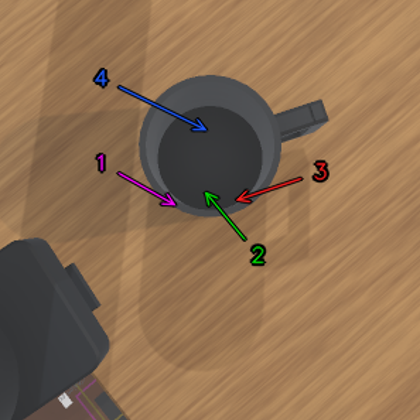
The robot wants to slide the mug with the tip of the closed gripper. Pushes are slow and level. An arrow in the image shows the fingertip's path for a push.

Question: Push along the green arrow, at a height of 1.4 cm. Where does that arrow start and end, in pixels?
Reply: From (244, 239) to (206, 192)

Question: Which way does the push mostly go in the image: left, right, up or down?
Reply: up

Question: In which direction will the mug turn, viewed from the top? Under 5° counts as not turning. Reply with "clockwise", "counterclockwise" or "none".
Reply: clockwise
